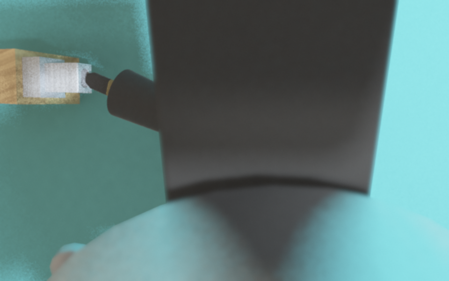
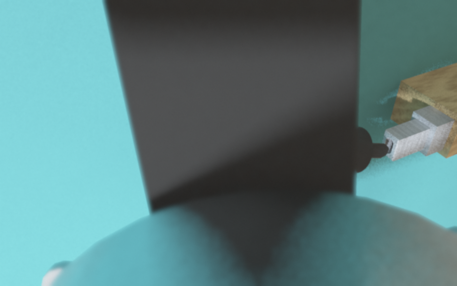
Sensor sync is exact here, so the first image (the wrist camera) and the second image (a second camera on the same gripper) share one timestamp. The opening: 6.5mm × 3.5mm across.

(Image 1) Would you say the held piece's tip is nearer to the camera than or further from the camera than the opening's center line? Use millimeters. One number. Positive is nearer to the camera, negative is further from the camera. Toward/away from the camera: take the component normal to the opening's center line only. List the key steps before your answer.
Image 1: tip at x=87, y=78, opening at x=85, y=78
Image 2: tip at x=386, y=150, opening at x=388, y=145
Let g be the gap along the axis, d the offset away from image 1's camera, and s the offset downward in image 1
s ≈ -0.1 mm
In image 1 it looks 0.7 mm out along the axis: 0.73 g + 0.69 d = 0.7
In image 2 it looks 1.4 mm across the axis (down is positive): -0.74 d - 0.67 s = 1.4
Solving: g = 2.7 mm, d = -1.8 mm
So: 1.8
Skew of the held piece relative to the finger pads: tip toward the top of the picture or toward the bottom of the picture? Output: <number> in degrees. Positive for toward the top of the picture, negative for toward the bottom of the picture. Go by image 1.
17
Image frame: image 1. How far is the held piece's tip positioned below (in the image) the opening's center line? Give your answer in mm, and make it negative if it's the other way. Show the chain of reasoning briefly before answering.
Tip at x=87, y=78, opening at x=85, y=78
Gap along the axis ≈ 2.7 mm
Pushed straight in, it lands at x=81, y=78
Its miss has a component of 0.2 px toward the top of the picture
Scale that way ≈ 3.0 px/mm
Offset = 0.2 / 3.0 = 0.1 mm
So: -0.1
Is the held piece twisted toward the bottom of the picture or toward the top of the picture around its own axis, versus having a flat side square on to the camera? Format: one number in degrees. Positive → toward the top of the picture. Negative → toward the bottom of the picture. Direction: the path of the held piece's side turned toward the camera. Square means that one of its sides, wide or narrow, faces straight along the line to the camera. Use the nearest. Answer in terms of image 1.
-19
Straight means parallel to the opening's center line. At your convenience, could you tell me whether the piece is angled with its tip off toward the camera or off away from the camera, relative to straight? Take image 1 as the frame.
Toward
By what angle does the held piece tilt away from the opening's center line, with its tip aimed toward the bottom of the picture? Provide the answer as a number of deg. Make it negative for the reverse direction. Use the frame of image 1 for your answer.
-20
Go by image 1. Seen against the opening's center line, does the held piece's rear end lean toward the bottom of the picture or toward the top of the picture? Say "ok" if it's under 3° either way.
down
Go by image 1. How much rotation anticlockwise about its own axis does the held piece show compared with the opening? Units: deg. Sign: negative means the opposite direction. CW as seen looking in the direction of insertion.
7
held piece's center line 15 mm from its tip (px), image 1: x=124, y=94
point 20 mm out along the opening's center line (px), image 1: x=133, y=78
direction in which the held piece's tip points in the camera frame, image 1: [-0.89, -0.38, 0.23]
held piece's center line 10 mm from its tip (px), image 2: x=364, y=150
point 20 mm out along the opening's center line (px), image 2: x=342, y=163
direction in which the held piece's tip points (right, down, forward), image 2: [0.91, 0.03, 0.41]
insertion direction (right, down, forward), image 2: [0.91, -0.30, 0.29]
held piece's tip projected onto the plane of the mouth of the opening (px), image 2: x=392, y=148
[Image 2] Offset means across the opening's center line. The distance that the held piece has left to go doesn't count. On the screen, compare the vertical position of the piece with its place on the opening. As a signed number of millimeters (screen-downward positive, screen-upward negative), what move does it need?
-1.4 mm
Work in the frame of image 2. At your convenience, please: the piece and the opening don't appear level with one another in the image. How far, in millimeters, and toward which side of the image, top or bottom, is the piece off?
Toward the bottom, 1.4 mm
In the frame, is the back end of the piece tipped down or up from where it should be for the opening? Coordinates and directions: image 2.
up
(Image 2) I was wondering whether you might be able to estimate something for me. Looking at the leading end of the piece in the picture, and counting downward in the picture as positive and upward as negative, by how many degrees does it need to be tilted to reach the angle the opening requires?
-17°
